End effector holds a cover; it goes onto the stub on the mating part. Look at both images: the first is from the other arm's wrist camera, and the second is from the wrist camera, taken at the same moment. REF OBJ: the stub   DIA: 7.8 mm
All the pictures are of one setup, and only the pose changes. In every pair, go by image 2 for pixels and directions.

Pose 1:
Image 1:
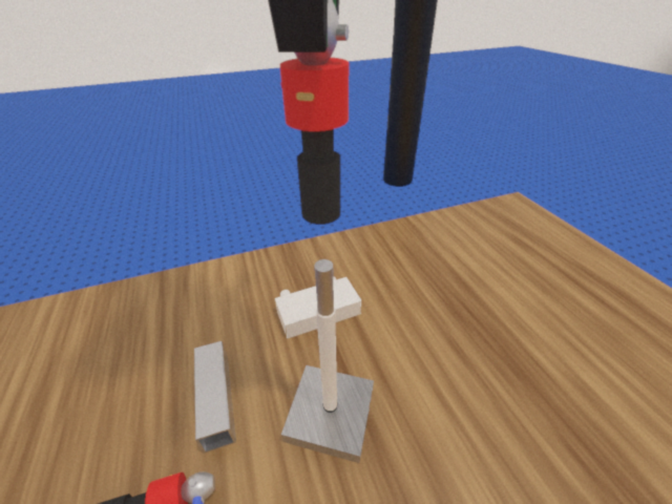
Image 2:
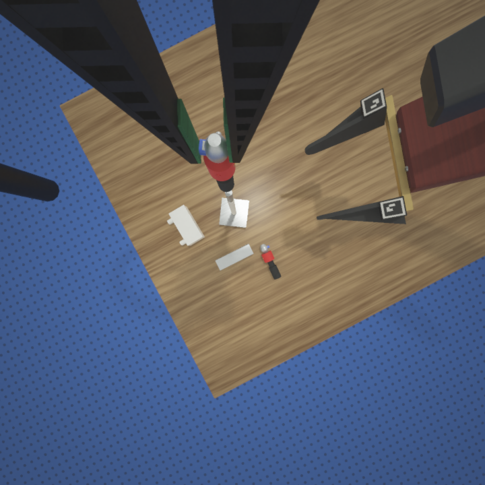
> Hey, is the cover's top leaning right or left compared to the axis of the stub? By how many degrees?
0 degrees

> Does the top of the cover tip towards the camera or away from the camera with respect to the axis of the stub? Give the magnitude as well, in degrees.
0 degrees

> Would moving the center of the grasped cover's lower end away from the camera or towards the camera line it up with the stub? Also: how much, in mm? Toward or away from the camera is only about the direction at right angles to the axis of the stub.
0 mm
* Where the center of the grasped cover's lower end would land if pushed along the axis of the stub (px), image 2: (228, 192)

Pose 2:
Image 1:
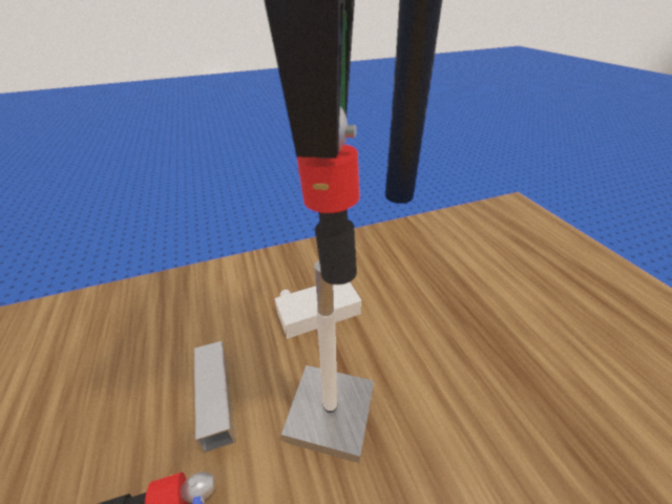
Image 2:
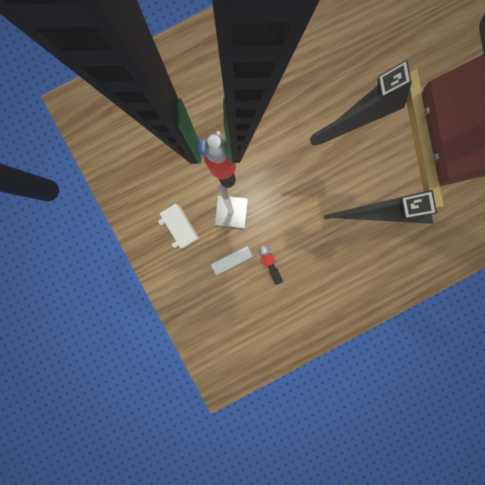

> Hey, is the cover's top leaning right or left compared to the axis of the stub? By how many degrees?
Left, 2 degrees

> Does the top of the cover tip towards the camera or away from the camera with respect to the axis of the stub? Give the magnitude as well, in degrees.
Towards, 4 degrees

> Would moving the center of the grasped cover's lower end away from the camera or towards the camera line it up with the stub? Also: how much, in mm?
Towards, 6 mm
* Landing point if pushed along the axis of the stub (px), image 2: (227, 180)

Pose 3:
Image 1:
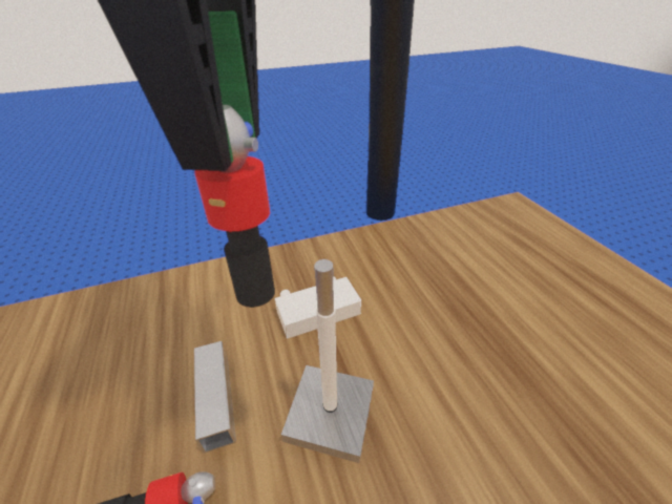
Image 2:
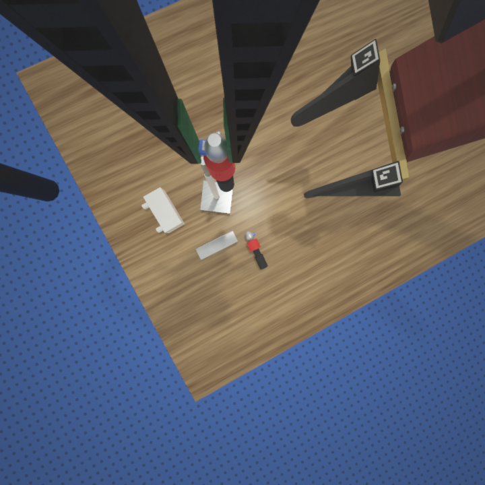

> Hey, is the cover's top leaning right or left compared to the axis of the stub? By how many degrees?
Left, 3 degrees

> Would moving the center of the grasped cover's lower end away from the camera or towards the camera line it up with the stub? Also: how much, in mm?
Away, 27 mm
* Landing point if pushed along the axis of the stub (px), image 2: (226, 185)

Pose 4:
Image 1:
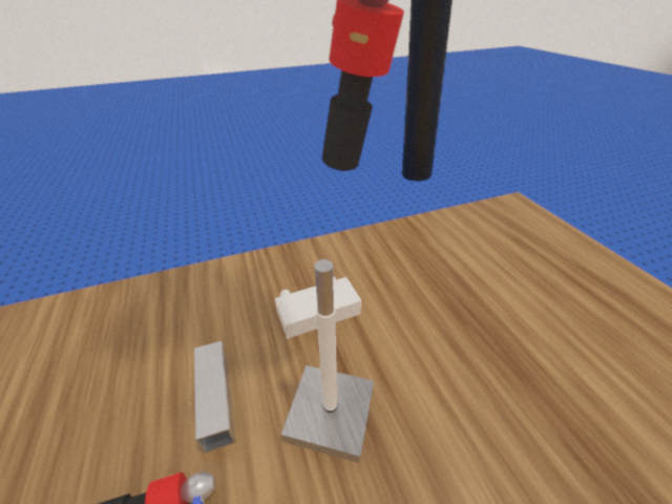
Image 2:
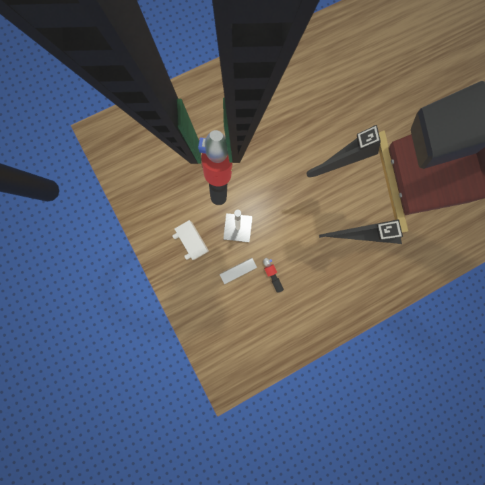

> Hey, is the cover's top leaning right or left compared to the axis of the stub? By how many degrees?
Right, 5 degrees

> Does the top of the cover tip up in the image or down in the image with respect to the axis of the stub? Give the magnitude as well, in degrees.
Up, 11 degrees

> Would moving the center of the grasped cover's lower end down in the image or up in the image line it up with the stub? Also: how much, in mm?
Down, 5 mm
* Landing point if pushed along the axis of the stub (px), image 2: (222, 208)

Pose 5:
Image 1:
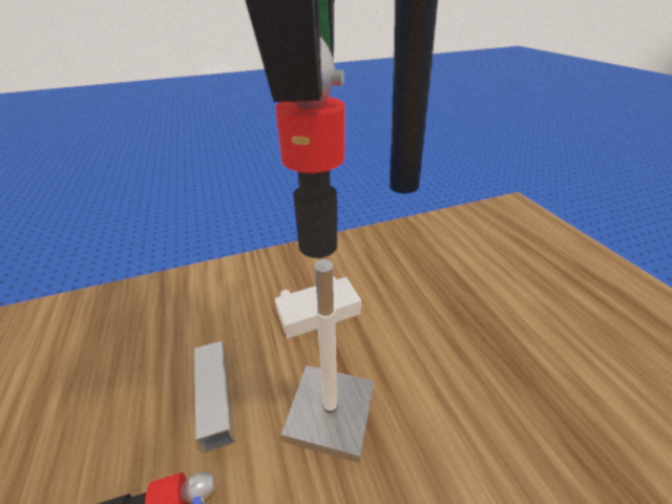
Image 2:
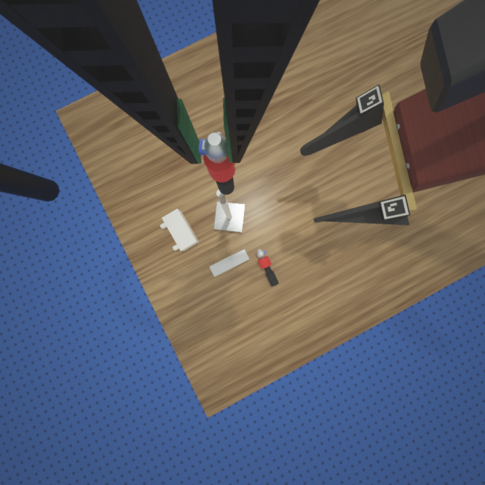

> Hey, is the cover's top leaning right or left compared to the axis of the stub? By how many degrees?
0 degrees

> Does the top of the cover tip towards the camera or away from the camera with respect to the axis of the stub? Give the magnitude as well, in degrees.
0 degrees

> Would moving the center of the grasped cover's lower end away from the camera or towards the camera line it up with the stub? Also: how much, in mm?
Away, 3 mm
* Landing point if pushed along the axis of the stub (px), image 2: (227, 193)

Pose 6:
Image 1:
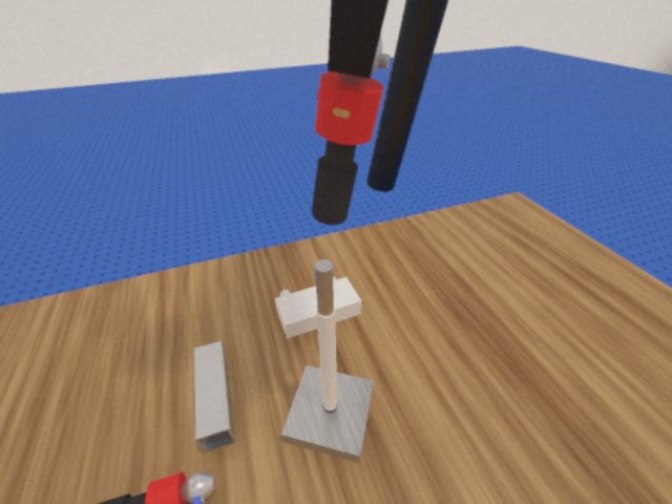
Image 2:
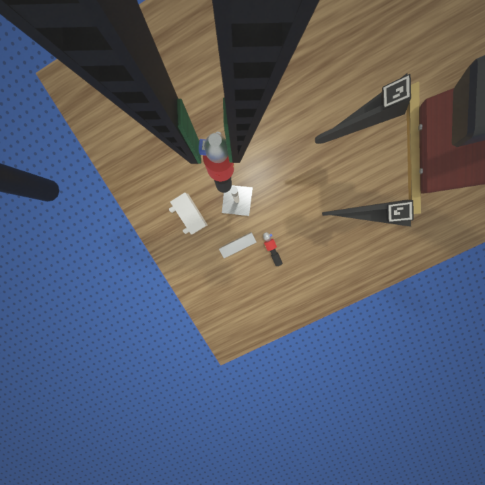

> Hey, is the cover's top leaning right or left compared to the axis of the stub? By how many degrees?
Right, 2 degrees

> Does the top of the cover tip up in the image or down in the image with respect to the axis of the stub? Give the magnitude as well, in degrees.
Up, 10 degrees

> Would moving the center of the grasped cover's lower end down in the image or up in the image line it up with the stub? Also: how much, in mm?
Down, 2 mm
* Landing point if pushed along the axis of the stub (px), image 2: (225, 188)
